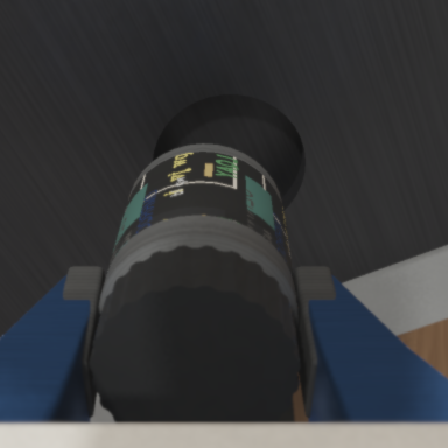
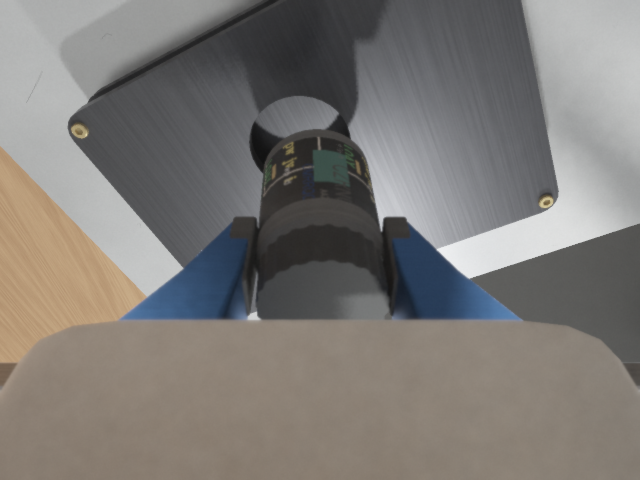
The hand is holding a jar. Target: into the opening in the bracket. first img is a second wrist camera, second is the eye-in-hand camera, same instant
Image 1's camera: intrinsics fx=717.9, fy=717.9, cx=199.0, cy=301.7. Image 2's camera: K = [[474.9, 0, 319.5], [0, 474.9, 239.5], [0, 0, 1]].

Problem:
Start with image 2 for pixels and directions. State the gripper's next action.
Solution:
Tilt the jar's tail end 2° left and 5° toward the camera, pivoting on its leading end. Move the jar 5.8 mm left and 1.1 mm away from the camera. Then guide it straight in.
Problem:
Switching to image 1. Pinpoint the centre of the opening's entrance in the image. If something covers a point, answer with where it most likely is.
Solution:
(228, 168)
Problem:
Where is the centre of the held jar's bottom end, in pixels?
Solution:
(205, 215)
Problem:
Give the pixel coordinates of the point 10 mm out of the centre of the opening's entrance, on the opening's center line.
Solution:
(230, 188)
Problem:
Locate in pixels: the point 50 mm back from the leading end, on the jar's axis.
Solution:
(196, 350)
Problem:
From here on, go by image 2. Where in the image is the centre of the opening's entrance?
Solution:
(300, 145)
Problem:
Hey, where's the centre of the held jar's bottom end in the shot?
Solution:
(316, 172)
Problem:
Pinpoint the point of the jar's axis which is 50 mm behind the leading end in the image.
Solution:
(322, 287)
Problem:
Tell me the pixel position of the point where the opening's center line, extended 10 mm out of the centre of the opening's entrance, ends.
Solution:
(299, 158)
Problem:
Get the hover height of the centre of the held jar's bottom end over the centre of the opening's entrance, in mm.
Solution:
20.6 mm
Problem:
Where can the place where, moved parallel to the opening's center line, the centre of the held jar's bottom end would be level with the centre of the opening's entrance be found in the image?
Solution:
(316, 143)
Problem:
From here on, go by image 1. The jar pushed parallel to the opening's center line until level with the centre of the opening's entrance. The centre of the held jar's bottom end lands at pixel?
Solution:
(204, 171)
